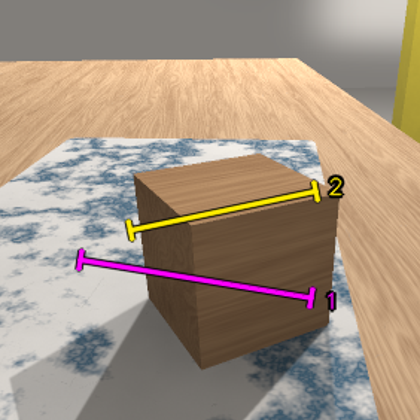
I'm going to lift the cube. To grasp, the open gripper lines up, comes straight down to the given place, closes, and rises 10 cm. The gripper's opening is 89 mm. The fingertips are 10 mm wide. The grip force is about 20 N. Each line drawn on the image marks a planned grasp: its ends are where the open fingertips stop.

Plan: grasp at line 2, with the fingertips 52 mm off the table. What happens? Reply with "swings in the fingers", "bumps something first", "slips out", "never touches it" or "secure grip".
secure grip
